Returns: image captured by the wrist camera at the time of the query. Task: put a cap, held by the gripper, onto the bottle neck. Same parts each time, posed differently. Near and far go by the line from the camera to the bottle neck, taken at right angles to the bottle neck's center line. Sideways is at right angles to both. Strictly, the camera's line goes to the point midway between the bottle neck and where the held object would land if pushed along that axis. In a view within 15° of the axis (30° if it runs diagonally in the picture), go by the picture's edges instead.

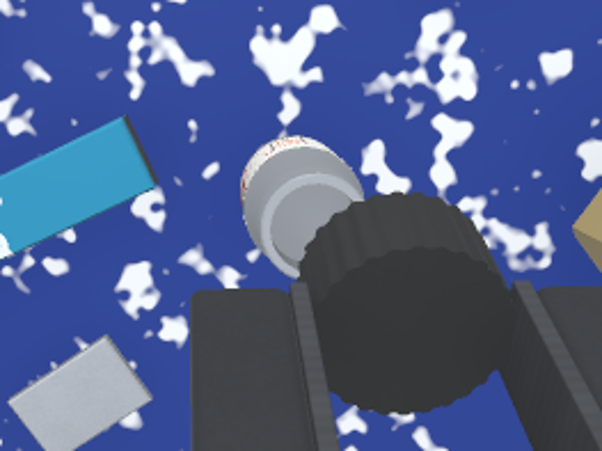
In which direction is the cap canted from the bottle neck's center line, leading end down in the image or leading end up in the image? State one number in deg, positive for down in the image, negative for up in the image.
-19
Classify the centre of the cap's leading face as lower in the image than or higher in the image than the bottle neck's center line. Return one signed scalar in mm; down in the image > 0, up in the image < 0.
-1.5

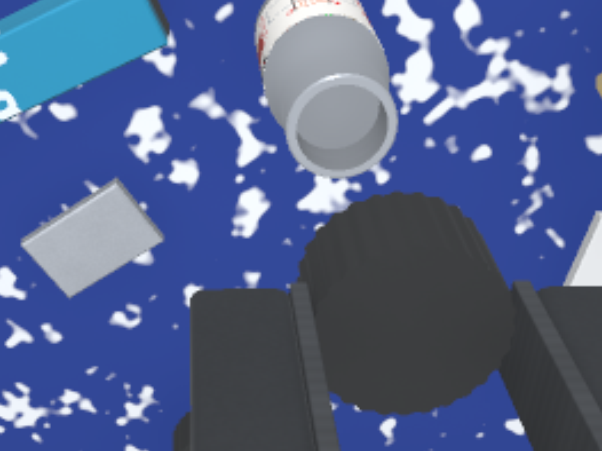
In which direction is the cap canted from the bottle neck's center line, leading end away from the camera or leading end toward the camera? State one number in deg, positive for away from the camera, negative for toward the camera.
0
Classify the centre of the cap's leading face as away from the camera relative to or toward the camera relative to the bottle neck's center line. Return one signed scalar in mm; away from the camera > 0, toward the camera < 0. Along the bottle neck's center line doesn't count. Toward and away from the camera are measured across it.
0.0

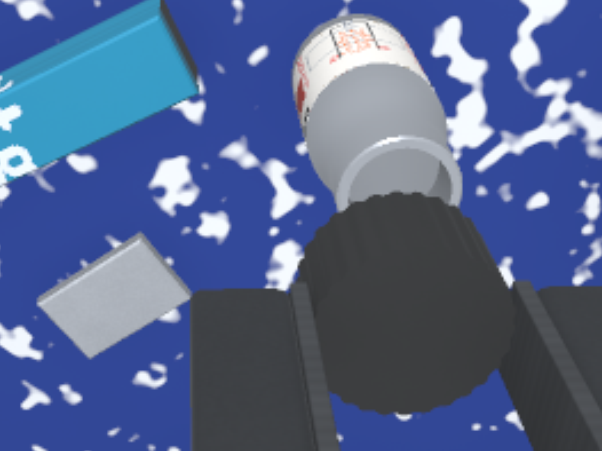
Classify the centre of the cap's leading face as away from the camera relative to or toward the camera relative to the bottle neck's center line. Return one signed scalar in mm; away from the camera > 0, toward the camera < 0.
-3.6

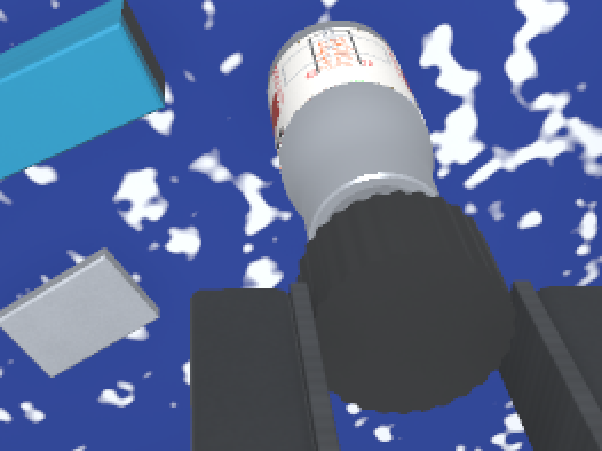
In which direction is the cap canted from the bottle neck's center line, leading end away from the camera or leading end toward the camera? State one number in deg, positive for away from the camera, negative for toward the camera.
0
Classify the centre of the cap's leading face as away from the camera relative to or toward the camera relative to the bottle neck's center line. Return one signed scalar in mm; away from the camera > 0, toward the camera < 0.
0.3

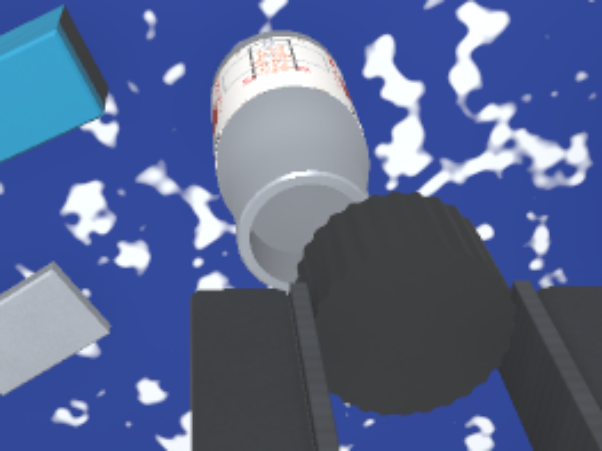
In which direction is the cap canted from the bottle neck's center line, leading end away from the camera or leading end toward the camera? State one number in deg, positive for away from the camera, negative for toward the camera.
0
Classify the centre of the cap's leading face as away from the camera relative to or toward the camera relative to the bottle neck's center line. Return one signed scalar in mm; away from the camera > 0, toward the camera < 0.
5.6

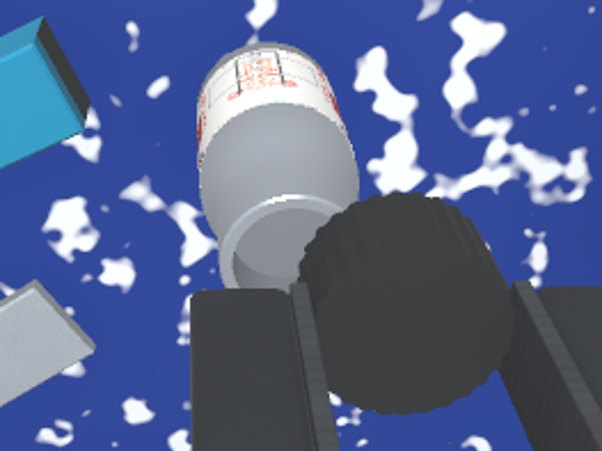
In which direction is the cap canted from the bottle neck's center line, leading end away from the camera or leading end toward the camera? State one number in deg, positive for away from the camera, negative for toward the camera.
0
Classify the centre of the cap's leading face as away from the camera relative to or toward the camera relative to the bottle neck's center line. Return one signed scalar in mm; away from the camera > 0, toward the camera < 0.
6.6

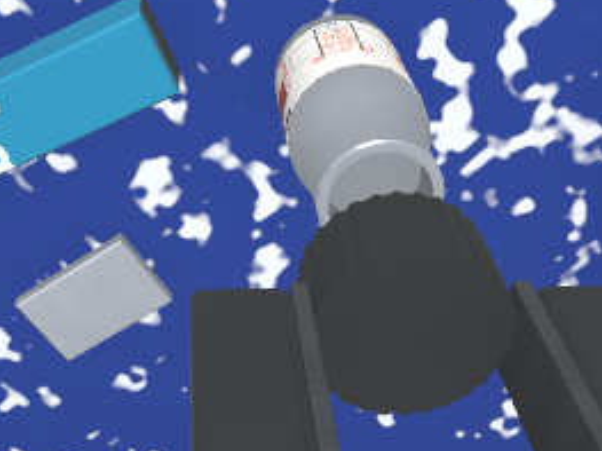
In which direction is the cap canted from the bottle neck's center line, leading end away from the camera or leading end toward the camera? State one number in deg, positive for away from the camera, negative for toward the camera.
0
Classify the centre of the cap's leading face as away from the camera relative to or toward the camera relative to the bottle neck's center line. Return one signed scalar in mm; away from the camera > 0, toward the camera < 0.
-1.0
